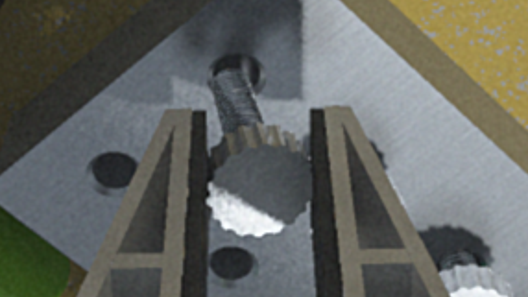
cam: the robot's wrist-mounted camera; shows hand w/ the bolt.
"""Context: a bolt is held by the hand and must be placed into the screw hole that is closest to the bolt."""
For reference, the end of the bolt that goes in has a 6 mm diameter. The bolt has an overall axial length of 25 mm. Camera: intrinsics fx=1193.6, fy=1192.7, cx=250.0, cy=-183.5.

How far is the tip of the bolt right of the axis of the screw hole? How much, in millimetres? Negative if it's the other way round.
-0.9

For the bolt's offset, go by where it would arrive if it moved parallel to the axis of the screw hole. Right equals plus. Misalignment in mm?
-0.9 mm

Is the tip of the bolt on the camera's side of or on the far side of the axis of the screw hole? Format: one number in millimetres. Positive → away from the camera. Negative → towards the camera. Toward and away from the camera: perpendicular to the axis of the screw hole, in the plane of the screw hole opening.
+0.9

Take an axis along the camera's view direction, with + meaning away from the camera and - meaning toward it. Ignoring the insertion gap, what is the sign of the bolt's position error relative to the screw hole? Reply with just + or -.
+

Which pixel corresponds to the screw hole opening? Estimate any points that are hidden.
(236, 77)

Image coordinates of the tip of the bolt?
(230, 84)

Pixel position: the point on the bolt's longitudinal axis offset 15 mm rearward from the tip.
(248, 144)

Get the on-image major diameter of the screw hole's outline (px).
48

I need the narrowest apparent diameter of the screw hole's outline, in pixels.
40

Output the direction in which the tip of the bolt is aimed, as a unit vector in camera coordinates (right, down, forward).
[-0.18, -0.34, 0.92]

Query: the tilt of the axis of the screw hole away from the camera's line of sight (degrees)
36

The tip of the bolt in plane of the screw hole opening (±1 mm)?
Yes

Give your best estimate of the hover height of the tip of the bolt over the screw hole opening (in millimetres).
0.6

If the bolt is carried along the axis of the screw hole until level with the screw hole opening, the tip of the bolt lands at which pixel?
(230, 82)

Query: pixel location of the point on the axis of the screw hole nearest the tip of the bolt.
(236, 80)

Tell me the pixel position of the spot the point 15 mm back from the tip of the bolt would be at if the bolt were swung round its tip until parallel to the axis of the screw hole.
(229, 150)

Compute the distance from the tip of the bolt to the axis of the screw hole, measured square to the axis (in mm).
1.2
